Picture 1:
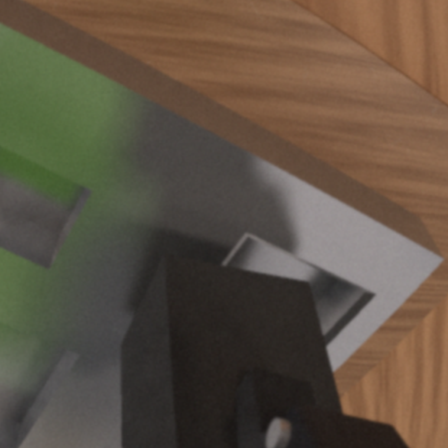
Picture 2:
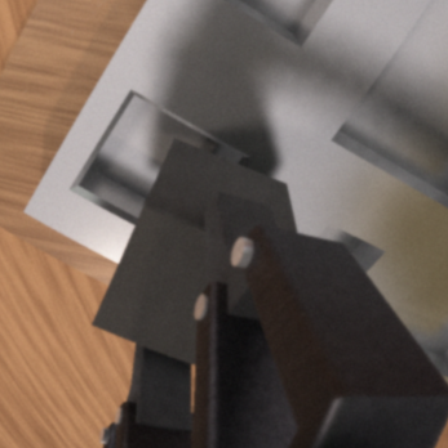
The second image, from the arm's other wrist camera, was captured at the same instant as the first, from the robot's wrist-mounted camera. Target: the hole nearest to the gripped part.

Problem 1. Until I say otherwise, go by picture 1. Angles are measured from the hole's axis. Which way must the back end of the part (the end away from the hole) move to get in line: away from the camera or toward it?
Toward it

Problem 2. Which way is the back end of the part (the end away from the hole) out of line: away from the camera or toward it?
Away from the camera

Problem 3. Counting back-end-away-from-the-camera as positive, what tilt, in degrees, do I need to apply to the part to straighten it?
-11 degrees

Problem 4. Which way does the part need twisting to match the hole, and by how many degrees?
Clockwise, 10°

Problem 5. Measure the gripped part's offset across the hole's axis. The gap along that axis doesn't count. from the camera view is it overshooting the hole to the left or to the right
to the left

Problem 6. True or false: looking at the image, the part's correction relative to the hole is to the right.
True

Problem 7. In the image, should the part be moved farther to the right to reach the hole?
Yes

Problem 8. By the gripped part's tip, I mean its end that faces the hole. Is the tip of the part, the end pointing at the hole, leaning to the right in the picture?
No

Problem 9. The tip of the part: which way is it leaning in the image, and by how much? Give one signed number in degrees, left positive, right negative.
2°

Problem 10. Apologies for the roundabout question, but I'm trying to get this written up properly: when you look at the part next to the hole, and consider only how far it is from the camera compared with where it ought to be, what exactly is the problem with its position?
It's too close to the camera

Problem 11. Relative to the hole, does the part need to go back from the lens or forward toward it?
Back from the lens, 10.7 mm.

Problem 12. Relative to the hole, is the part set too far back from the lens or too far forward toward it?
Too far forward toward the lens, 10.7 mm.
